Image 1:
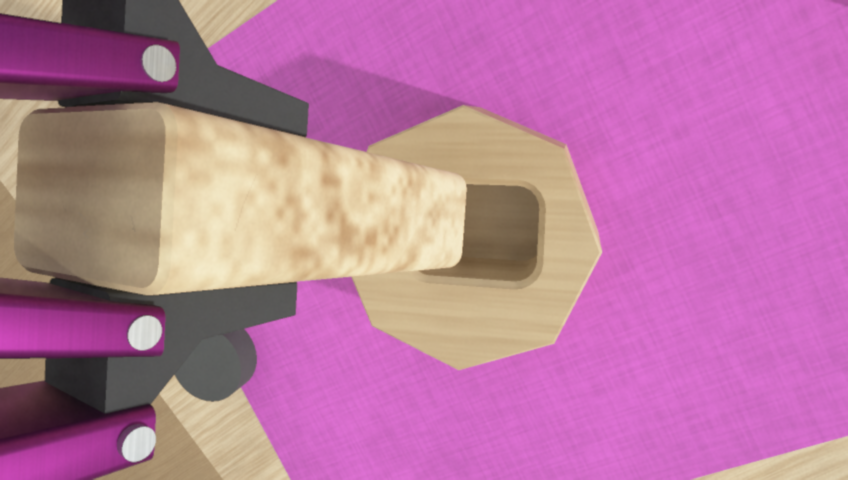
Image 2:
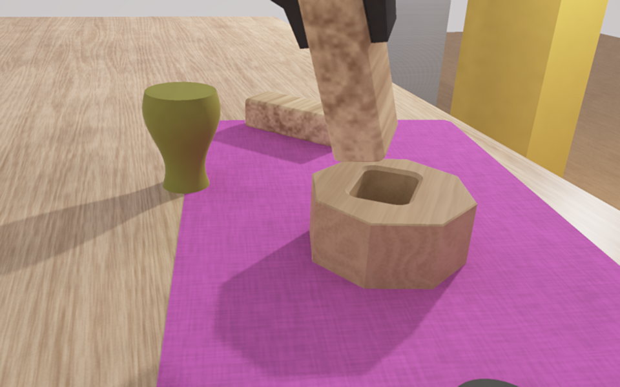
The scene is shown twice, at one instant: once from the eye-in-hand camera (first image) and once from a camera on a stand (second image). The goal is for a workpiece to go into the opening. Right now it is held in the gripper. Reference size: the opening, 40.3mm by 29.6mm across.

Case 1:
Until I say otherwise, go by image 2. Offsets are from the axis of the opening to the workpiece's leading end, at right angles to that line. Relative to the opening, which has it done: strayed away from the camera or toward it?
toward

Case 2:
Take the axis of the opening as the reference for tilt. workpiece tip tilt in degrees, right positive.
13

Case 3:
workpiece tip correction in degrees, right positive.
-13

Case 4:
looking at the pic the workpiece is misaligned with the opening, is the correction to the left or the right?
to the right

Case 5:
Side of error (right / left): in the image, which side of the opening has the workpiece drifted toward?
Left

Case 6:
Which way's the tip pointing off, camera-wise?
Away from the camera.
